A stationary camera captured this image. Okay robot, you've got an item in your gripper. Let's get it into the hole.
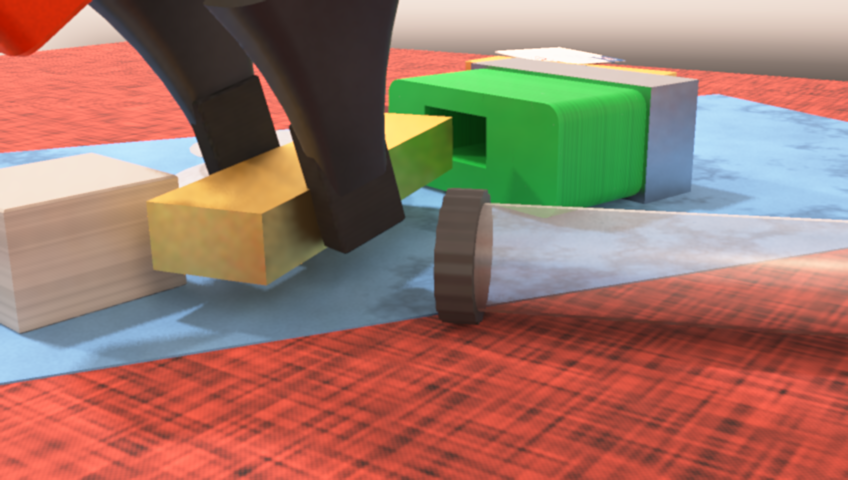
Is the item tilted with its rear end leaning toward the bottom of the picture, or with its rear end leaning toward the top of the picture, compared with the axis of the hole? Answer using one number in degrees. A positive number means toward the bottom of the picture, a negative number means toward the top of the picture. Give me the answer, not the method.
+8

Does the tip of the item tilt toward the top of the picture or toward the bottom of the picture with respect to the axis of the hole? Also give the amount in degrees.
8° up

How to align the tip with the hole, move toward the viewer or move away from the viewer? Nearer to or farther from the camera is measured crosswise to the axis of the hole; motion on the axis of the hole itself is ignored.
Toward

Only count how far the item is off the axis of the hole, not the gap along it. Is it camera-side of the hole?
No.

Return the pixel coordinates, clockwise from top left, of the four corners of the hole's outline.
(424, 105), (486, 117), (486, 168), (425, 153)

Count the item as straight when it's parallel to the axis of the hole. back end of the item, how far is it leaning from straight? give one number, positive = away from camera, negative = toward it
-26°

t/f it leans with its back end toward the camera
true

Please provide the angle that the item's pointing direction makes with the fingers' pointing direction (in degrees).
77

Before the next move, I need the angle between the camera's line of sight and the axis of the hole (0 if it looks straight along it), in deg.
49

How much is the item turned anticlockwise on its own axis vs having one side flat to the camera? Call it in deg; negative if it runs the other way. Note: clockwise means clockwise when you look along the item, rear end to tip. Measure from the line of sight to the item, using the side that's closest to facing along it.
-28

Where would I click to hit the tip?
(408, 139)

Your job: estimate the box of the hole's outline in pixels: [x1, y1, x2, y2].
[424, 105, 486, 168]

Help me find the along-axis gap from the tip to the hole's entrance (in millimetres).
17.1

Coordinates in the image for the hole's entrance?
(454, 136)

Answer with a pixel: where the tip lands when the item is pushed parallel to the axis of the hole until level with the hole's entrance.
(448, 132)

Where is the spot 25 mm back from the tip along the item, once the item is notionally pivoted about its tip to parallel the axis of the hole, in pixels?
(344, 150)

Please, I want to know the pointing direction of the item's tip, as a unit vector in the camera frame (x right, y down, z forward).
[0.39, -0.29, 0.88]
